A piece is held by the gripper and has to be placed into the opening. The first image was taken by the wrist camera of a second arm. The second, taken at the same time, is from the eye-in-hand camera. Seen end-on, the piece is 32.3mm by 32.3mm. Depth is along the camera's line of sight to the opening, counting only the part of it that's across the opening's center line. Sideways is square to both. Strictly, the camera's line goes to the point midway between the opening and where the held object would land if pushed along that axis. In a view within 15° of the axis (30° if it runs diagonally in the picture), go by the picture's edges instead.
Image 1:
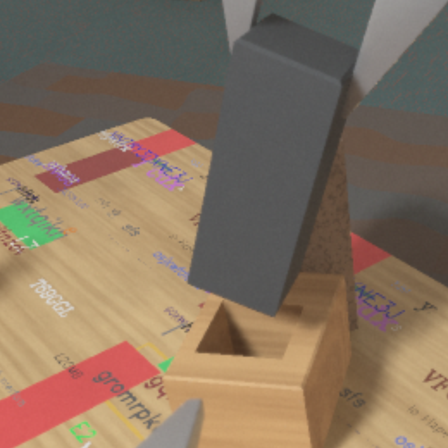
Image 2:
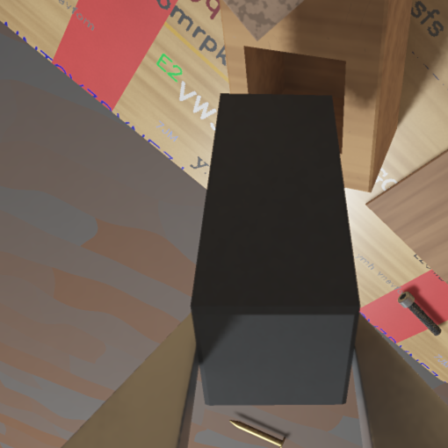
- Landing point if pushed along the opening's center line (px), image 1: x=254, y=329
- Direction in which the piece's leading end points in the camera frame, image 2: [-0.04, -0.72, 0.69]
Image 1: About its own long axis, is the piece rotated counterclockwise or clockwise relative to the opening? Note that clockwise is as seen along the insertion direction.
Clockwise
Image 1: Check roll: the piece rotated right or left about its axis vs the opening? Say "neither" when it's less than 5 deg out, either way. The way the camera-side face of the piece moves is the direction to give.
neither
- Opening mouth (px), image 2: x=295, y=102
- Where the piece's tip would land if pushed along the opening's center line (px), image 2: x=299, y=104
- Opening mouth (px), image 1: x=251, y=328
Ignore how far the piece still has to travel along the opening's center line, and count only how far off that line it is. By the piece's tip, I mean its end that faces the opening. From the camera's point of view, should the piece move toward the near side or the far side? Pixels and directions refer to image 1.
Toward the far side.
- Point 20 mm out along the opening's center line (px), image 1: x=242, y=284
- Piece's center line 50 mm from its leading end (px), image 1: x=276, y=157
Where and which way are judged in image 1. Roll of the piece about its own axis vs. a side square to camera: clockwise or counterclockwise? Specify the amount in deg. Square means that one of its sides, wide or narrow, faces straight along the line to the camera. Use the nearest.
Clockwise, 11.1 deg
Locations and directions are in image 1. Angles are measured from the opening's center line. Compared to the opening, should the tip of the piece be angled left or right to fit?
Right.
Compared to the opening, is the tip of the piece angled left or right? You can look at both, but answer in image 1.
Left.
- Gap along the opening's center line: 22.5 mm
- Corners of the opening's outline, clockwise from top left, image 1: x=222, y=300, x=304, y=305, x=282, y=359, x=194, y=352
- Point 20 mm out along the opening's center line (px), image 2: x=274, y=135
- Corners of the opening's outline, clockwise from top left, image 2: x=243, y=45, x=346, y=60, x=342, y=154, x=252, y=137
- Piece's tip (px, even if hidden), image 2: x=276, y=142
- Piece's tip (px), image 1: x=245, y=280
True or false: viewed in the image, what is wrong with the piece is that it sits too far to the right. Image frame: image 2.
True
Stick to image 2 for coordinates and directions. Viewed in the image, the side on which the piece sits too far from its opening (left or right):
Right
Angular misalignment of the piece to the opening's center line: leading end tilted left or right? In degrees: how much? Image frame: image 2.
Left, 15.8 deg
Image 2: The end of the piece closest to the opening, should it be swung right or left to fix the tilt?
It should be swung right.
